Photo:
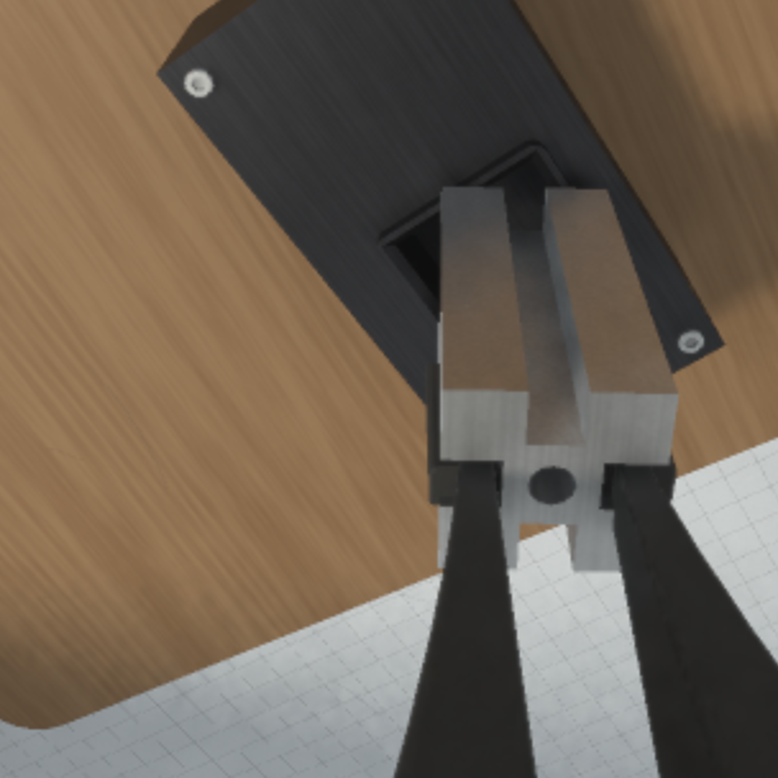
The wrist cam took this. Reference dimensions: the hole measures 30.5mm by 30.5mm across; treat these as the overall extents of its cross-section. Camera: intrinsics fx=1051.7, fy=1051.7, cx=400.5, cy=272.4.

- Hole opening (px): [505, 267]
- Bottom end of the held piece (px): [519, 261]
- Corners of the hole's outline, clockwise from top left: [394, 249], [533, 163], [614, 285], [481, 362]
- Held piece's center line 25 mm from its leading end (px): [529, 328]
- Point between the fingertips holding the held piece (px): [533, 380]
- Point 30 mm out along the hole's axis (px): [524, 348]
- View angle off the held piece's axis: 27.1 degrees
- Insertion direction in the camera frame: [-0.01, -0.45, 0.89]
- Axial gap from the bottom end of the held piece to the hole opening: 1.0 mm
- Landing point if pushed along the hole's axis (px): [519, 258]

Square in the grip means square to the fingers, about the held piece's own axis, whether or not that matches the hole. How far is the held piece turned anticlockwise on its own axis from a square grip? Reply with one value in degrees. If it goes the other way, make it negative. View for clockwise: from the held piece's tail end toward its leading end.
0.0

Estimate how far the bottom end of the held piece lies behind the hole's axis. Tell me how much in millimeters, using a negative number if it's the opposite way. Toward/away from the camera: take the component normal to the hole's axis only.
-1.2

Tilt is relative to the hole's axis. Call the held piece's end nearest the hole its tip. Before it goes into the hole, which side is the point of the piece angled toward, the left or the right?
It's angled toward the right.

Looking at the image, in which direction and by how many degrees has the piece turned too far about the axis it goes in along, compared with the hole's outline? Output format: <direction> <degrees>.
clockwise 34.4

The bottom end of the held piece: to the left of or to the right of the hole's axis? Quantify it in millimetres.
Right, 2.9 mm

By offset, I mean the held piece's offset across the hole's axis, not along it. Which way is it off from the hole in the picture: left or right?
Right
